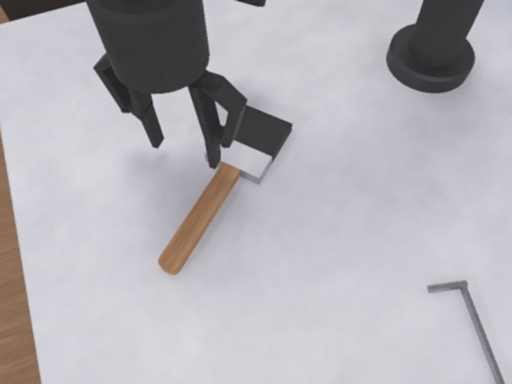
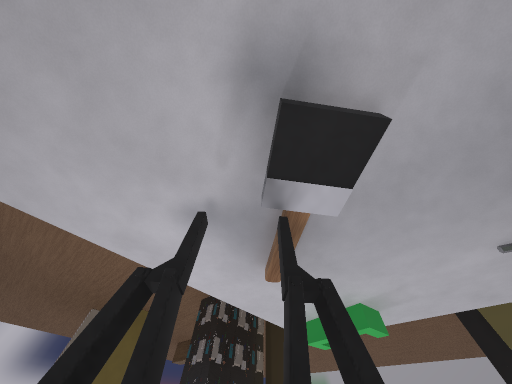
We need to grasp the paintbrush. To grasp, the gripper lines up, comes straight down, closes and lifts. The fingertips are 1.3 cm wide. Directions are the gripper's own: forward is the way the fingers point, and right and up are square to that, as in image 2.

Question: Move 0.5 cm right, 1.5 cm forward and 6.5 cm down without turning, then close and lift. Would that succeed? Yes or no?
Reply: No

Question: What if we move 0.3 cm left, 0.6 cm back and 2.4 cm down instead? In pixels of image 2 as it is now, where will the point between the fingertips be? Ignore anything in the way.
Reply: (238, 246)

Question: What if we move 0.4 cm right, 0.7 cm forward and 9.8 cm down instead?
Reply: (246, 277)

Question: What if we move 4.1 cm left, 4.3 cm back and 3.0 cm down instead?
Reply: (174, 296)
